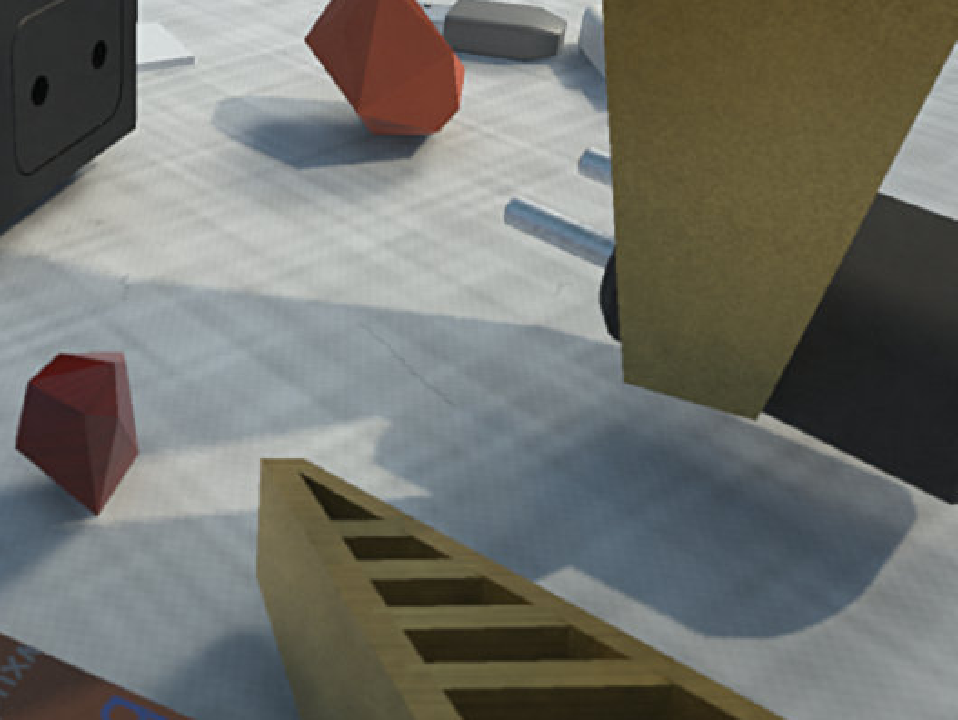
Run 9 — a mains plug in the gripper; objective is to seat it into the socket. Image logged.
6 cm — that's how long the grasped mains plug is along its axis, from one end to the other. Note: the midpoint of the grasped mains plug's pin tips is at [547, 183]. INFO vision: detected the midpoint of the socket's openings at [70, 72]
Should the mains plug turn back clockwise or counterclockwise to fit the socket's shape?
clockwise

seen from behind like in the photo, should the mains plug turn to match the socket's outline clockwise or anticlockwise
clockwise

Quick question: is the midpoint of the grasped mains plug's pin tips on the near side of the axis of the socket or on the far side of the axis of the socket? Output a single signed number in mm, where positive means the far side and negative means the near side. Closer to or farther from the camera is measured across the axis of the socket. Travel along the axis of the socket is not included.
0.5

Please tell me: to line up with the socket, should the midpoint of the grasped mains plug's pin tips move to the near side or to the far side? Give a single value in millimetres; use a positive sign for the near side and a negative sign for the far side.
0.5

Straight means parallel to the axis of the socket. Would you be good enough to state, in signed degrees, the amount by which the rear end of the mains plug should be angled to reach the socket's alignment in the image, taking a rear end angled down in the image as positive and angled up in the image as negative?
-10°

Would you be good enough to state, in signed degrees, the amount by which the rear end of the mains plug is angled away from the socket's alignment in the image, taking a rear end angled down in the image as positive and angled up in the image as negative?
+10°

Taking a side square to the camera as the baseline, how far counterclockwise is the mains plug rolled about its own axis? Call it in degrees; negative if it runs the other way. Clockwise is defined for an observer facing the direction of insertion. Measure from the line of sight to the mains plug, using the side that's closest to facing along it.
32

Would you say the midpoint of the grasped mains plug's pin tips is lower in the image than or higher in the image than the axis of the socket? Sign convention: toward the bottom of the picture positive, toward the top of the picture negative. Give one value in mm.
0.9

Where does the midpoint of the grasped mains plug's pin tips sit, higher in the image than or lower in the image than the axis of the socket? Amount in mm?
0.9 mm lower

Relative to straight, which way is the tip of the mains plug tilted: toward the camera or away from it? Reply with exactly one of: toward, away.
away

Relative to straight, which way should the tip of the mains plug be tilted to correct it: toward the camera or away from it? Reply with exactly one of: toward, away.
toward
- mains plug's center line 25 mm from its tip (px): [727, 259]
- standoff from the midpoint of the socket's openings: 79.0 mm
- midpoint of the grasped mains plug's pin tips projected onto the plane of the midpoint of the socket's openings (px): [70, 78]
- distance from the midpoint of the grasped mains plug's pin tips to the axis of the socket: 1.1 mm
